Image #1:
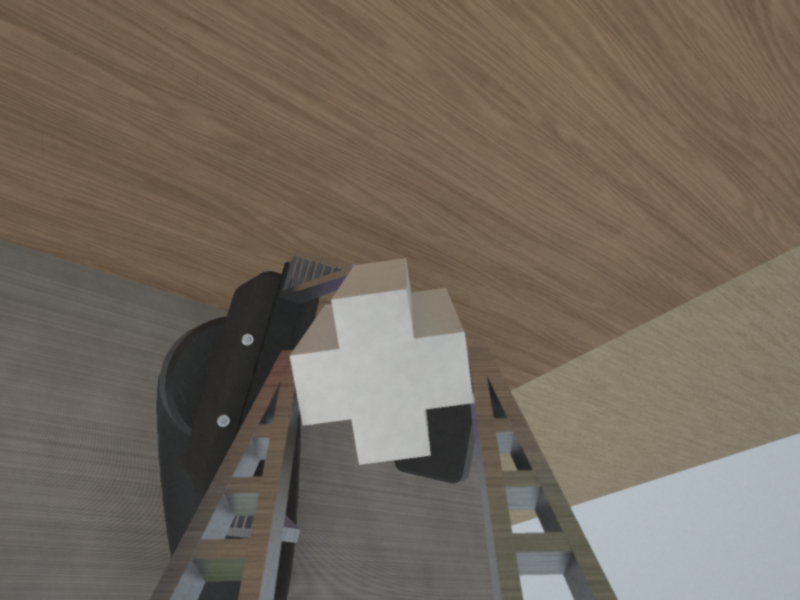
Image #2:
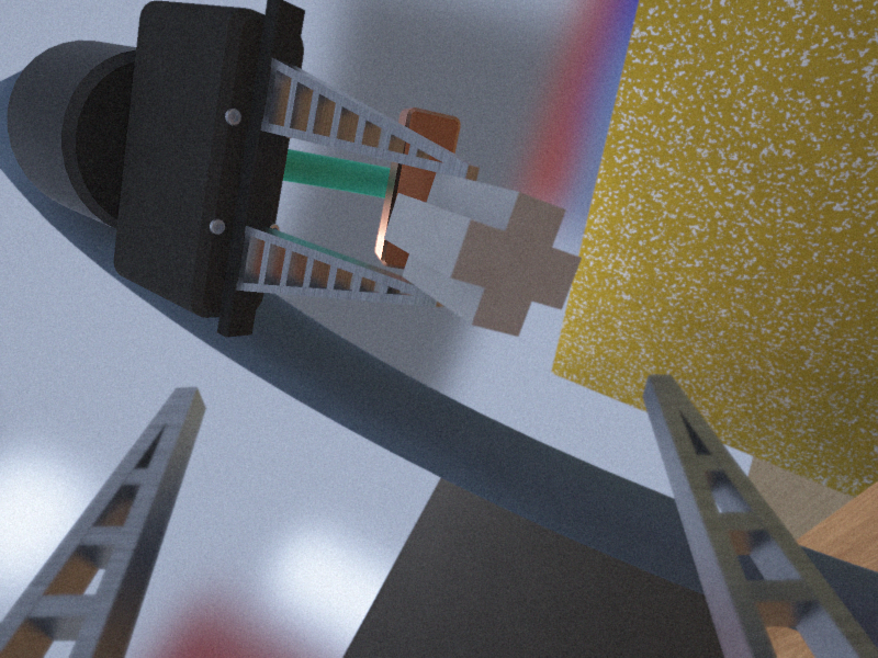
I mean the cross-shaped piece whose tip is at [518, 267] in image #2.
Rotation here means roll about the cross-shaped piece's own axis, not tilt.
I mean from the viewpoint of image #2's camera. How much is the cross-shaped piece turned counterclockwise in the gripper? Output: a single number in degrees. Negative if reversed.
-6.4
